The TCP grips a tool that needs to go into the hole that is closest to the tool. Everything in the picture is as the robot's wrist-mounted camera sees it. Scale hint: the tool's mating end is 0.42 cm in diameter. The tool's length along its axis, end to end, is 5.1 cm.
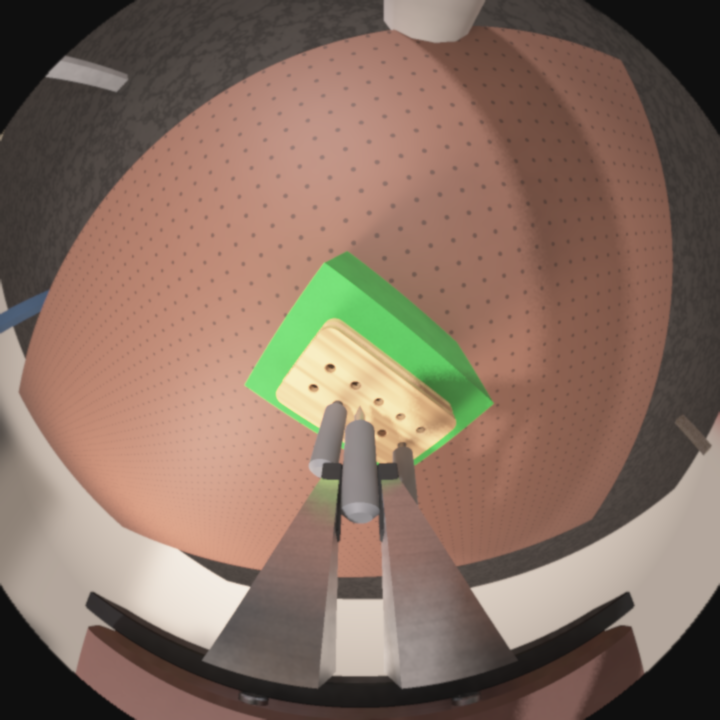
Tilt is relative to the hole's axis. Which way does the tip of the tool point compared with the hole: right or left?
Left

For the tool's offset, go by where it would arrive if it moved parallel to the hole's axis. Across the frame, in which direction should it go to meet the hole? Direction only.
left

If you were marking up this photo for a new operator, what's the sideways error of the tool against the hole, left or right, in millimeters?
Right, 3.0 mm
